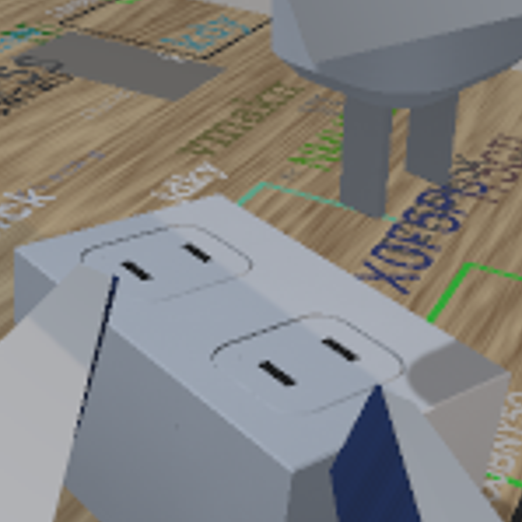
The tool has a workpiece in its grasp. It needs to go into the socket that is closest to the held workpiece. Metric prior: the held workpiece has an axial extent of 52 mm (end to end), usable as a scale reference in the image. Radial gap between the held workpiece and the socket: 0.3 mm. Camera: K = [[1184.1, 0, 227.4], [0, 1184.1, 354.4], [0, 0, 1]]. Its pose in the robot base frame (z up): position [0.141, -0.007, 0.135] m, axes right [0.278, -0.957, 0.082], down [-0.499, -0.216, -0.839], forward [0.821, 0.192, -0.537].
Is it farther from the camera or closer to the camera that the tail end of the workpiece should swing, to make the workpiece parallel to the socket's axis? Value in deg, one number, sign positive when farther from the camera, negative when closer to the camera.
3

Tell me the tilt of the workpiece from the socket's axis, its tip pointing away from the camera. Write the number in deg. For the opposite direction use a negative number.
3

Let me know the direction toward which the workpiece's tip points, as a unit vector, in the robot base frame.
[0.07, -0.08, -0.99]

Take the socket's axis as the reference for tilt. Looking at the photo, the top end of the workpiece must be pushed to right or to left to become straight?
right

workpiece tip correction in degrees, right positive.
-5

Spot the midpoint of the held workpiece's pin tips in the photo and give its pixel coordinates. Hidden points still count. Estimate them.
(394, 194)

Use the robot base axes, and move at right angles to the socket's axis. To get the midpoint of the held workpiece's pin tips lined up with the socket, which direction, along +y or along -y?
+y

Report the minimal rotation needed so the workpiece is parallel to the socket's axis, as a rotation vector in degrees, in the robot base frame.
[4, 4, 0]

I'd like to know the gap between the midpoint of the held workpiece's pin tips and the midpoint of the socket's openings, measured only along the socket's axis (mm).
32.3

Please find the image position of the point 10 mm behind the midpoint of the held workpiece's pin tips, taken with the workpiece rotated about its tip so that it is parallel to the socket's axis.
(407, 120)

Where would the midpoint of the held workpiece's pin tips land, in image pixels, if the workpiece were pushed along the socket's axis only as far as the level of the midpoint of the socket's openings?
(359, 401)

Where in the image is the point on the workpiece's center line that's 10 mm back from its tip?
(400, 122)

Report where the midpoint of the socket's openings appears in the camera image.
(309, 361)

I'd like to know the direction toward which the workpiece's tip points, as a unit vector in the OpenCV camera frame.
[0.01, 0.82, 0.58]

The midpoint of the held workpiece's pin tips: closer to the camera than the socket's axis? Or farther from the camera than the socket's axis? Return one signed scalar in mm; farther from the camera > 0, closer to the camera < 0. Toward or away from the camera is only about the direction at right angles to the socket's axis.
-8.4

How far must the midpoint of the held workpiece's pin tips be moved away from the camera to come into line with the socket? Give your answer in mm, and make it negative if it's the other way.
8.4
